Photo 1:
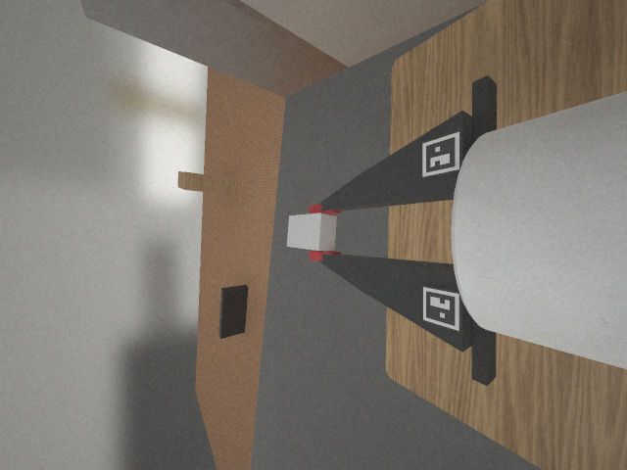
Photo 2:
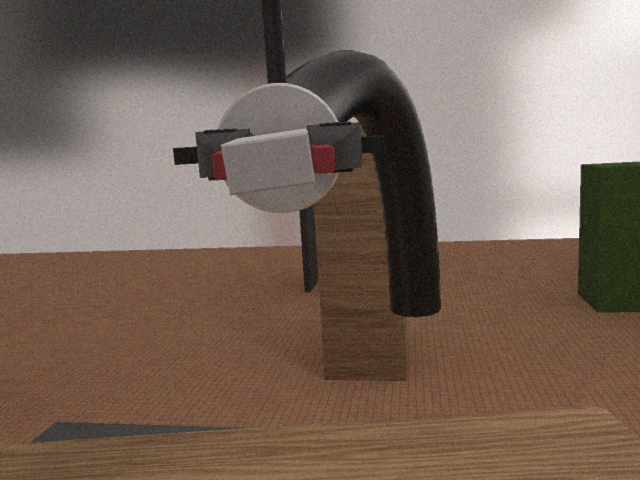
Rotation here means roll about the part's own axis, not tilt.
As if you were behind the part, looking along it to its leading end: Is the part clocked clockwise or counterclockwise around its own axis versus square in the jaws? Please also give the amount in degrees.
4.9° clockwise
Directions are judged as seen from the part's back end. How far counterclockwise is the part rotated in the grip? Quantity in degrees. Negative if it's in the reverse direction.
-4.9
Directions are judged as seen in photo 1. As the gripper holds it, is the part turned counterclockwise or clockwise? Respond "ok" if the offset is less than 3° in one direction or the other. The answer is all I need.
clockwise
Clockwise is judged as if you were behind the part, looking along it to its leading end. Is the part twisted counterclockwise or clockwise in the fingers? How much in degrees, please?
4.9° clockwise
